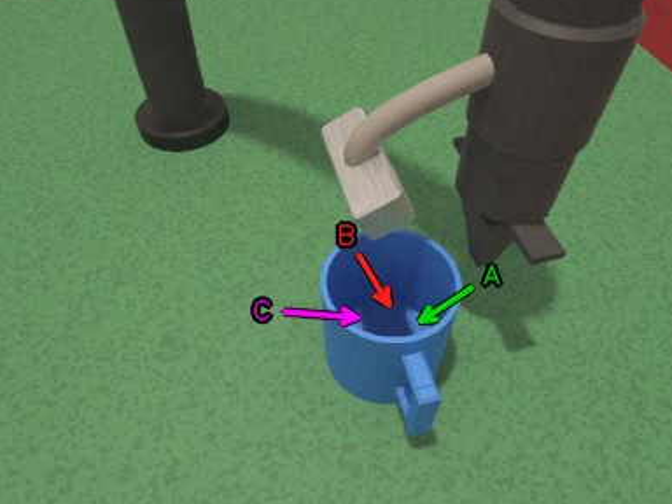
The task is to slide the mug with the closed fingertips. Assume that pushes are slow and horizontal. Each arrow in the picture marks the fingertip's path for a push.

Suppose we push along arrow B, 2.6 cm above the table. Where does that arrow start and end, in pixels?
From (359, 255) to (388, 304)

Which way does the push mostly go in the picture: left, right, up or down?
down

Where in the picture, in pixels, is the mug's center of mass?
(388, 330)

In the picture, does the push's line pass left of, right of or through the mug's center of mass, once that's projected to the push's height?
Right of it

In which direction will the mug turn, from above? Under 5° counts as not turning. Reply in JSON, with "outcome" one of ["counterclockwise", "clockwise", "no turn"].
{"outcome": "clockwise"}
